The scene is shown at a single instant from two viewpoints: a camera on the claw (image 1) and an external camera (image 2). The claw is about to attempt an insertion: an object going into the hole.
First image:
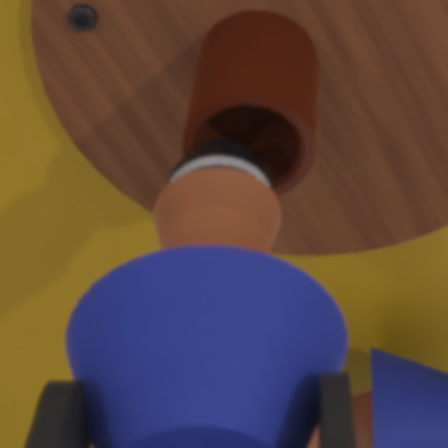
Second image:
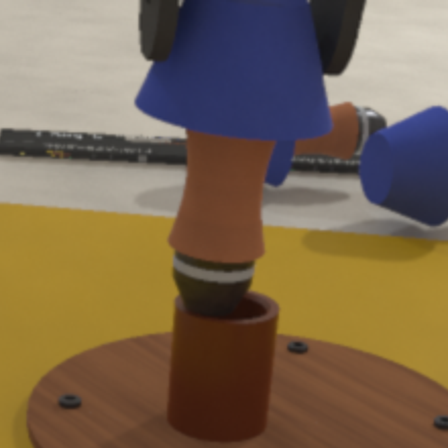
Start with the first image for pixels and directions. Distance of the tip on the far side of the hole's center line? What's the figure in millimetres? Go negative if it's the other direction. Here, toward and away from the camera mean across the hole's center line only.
2.5
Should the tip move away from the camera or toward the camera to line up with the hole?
toward
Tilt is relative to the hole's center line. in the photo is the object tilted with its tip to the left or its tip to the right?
left
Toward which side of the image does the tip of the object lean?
Left
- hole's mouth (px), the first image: [248, 149]
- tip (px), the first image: [221, 162]
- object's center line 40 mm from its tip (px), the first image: [204, 400]
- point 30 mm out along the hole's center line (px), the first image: [230, 311]
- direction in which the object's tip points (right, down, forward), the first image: [-0.08, -0.55, 0.83]
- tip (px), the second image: [208, 306]
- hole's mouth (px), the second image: [227, 304]
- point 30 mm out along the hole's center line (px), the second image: [242, 128]
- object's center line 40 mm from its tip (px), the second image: [239, 65]
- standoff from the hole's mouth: 0.4 mm
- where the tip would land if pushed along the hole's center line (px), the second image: [208, 308]
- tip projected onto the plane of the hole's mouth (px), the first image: [222, 161]
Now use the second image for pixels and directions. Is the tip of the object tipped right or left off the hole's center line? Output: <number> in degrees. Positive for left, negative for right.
3
